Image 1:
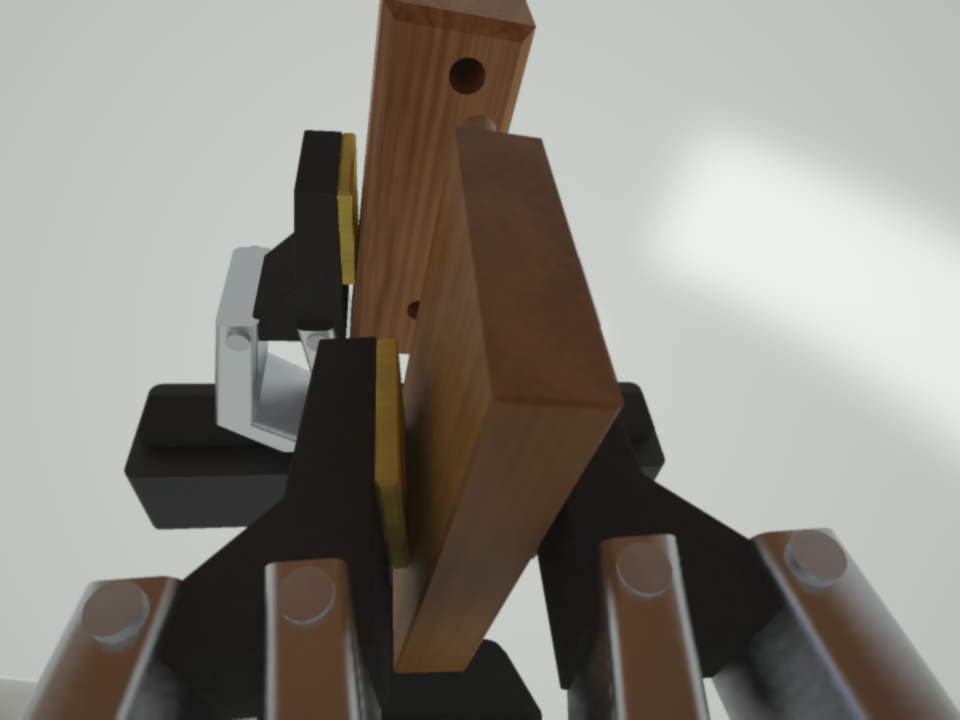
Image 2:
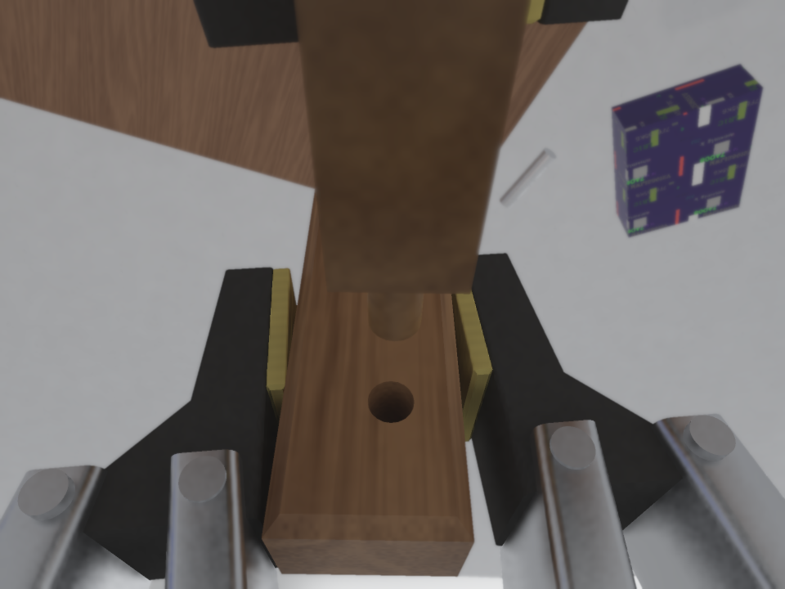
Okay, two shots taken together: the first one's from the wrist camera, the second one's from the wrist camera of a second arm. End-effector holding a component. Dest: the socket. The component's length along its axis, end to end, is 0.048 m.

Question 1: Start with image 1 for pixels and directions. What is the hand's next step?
It's lined up and straight, so slide it straight in.
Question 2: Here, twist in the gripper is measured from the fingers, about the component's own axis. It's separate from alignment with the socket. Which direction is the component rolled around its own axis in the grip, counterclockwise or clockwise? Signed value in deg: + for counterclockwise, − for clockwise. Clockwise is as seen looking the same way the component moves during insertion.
-10.6
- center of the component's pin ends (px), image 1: (445, 270)
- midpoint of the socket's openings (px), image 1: (440, 211)
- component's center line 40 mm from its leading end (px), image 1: (467, 509)
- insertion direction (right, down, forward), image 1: [-0.08, -0.74, 0.67]
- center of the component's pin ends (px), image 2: (394, 171)
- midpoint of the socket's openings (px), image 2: (391, 256)
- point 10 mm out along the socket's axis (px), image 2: (393, 201)
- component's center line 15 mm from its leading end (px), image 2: (397, 43)
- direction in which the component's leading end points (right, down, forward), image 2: [-0.01, 0.65, 0.76]
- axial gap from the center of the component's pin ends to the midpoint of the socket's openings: 14.7 mm
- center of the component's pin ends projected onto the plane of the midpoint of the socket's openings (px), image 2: (391, 257)
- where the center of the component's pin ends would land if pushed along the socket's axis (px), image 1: (440, 212)
